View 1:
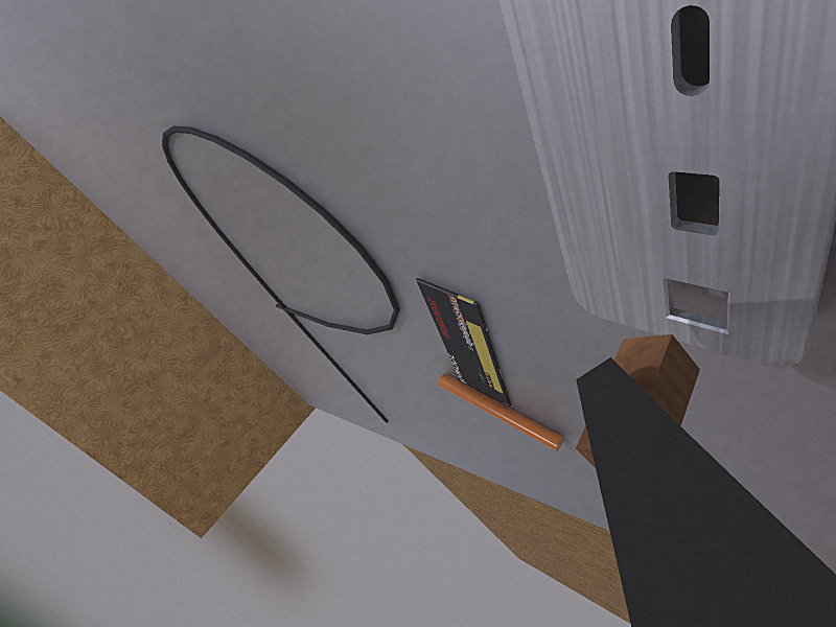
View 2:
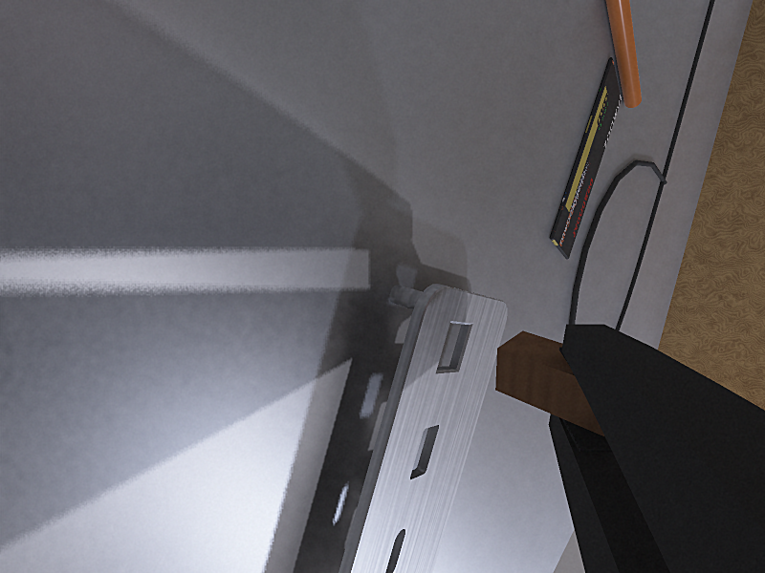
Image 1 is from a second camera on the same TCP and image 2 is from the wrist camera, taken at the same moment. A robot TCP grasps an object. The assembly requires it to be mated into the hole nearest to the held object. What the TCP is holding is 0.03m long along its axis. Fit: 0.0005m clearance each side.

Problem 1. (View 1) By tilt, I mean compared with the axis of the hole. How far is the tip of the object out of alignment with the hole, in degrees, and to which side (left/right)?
7.4 degrees, left
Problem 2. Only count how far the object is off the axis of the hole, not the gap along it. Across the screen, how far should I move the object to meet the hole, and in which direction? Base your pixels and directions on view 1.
1.2 mm to the right
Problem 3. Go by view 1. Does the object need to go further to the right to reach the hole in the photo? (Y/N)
Y
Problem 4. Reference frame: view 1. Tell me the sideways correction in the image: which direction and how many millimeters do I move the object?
Right, 1.2 mm
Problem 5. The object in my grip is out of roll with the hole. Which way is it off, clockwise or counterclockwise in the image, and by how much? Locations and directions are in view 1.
Counterclockwise, by 25.8°.
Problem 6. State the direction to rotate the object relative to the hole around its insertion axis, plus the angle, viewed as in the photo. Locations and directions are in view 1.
clockwise, 25.8°
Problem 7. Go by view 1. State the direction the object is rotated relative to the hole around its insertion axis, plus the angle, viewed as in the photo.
counterclockwise, 25.8°
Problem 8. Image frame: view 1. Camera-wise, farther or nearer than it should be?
Farther
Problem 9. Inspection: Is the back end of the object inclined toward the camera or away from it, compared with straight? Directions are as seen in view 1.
The back end is inclined 2.1° toward the camera.
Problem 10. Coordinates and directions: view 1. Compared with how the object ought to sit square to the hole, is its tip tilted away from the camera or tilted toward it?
Away from the camera
